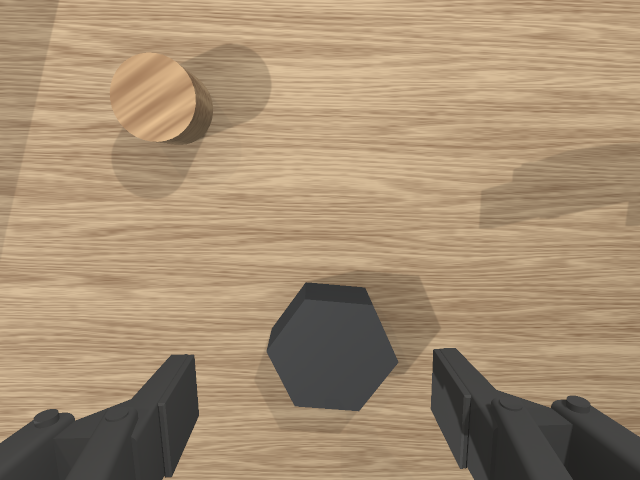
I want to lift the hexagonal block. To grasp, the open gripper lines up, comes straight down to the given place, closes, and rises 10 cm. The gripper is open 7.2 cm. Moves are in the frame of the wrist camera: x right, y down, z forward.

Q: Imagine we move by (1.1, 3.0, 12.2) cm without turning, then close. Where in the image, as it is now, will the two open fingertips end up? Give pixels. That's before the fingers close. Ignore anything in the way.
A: (276, 362) and (393, 359)

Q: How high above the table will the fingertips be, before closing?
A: 2.1 cm

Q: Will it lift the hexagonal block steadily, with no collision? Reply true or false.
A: false
